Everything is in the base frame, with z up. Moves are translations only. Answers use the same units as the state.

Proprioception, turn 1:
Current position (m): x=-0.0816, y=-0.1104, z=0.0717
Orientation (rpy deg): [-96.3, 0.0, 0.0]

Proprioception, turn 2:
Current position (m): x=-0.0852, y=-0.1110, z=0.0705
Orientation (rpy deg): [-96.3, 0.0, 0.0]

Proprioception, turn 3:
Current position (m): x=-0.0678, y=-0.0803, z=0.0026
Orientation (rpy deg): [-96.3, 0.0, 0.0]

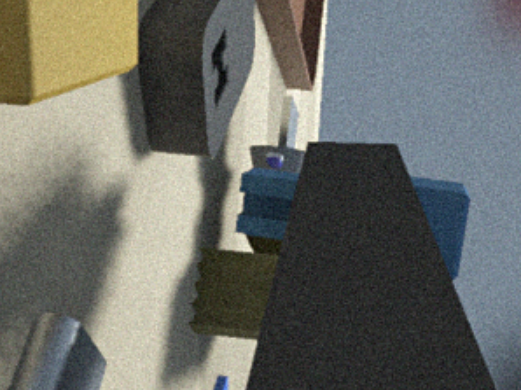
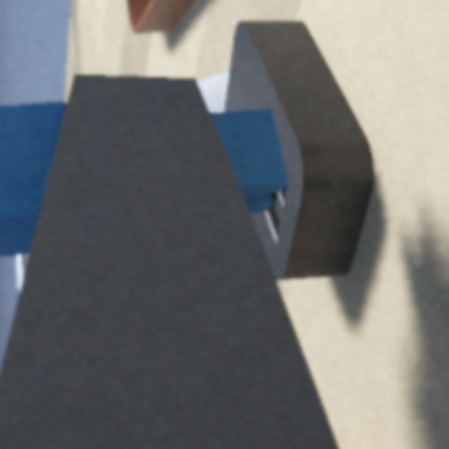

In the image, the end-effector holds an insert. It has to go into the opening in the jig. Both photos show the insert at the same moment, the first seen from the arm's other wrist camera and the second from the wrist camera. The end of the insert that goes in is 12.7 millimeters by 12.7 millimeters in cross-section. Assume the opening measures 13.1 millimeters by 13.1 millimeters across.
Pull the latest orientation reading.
[-96.3, 0.0, 0.0]
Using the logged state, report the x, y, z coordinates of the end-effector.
x=-0.0678, y=-0.0803, z=0.0026
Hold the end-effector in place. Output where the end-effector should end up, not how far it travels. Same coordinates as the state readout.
x=-0.0678, y=-0.0803, z=0.0026
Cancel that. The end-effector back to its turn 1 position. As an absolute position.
x=-0.0816, y=-0.1104, z=0.0717
